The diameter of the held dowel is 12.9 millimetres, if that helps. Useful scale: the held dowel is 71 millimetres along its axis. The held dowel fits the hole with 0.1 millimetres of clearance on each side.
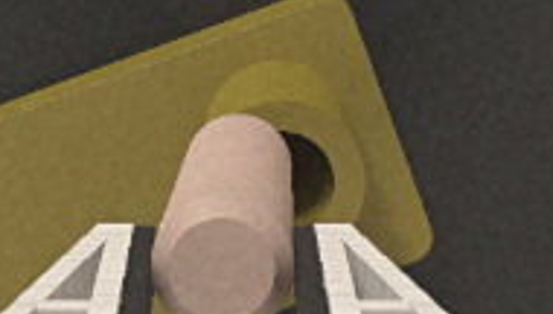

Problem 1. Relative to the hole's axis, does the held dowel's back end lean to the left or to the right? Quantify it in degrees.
1° left
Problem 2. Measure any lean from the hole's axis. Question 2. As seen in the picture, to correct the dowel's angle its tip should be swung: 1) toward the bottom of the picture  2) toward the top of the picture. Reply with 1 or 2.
2
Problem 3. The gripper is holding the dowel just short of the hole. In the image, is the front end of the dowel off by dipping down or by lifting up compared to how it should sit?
down
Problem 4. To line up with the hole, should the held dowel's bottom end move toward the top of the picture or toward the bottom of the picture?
Down
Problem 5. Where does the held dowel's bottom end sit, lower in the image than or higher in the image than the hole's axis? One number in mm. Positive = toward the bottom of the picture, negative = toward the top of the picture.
-3
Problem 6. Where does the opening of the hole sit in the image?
(282, 182)
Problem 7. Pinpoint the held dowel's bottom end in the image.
(238, 164)
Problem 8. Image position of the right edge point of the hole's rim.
(334, 182)
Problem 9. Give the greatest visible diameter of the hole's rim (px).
105
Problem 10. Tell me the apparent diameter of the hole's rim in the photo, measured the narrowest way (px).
102
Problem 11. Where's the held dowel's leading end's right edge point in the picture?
(276, 164)
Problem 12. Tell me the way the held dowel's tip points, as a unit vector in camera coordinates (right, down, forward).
[0.03, -0.09, 1.00]
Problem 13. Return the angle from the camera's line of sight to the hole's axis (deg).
12
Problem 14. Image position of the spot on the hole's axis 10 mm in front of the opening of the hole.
(283, 199)
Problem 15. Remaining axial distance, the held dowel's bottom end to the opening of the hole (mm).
Unclear when looking along the axis: probably 0 to 19 mm. A side view would settle it.
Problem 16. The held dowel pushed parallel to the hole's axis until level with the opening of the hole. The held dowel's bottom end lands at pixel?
(238, 159)
